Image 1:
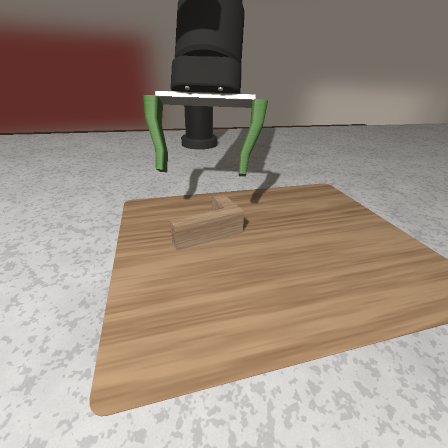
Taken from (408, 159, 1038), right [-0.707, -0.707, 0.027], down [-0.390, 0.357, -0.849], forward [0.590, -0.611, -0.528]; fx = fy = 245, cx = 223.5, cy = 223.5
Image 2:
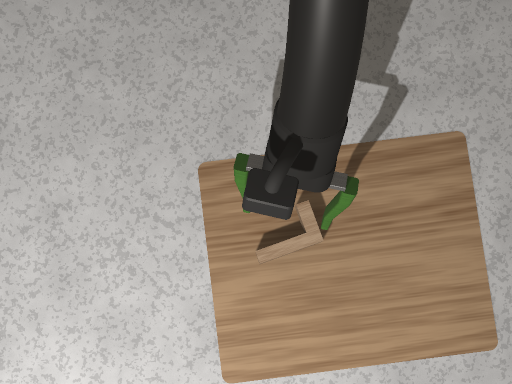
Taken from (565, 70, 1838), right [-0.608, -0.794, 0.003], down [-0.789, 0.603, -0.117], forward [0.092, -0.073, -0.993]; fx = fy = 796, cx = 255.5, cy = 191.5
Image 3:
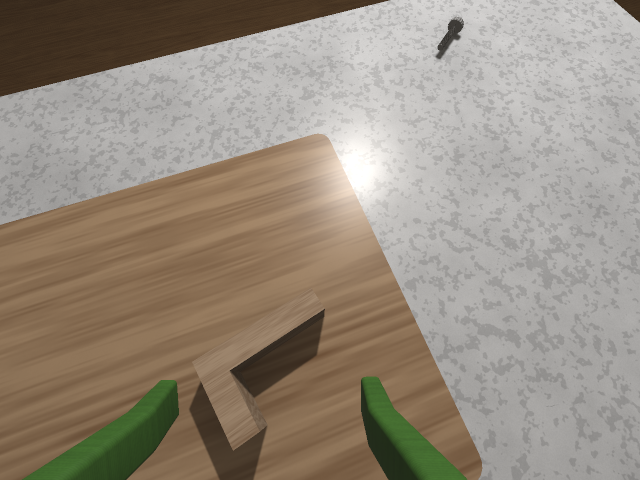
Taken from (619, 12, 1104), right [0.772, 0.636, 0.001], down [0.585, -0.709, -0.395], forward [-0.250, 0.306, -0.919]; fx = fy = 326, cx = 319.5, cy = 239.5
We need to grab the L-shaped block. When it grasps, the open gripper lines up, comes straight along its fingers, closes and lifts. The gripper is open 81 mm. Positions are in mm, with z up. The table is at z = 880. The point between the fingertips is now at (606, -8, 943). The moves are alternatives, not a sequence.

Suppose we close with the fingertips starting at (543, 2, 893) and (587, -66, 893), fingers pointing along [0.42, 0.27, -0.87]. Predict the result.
It slips out as the fingers close.

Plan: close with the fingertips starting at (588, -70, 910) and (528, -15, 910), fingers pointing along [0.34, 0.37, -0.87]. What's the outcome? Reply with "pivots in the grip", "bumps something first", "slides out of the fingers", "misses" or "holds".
misses

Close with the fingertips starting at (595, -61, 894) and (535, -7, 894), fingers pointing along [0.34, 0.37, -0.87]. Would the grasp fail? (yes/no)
yes

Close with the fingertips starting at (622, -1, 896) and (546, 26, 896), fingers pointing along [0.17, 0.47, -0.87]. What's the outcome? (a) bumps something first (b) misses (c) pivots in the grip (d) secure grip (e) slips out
d

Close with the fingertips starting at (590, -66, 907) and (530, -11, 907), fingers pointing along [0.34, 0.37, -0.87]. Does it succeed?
No.

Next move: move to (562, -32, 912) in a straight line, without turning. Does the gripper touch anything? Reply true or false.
false

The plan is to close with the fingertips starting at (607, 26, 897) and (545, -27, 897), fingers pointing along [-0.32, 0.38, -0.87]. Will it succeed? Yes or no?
Yes

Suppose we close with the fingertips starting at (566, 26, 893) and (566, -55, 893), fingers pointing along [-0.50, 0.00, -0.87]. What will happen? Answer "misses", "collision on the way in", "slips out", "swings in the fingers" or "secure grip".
collision on the way in

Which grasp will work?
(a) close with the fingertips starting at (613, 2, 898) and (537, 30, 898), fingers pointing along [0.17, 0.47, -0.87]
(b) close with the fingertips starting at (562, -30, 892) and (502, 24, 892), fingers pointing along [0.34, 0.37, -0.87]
(a)
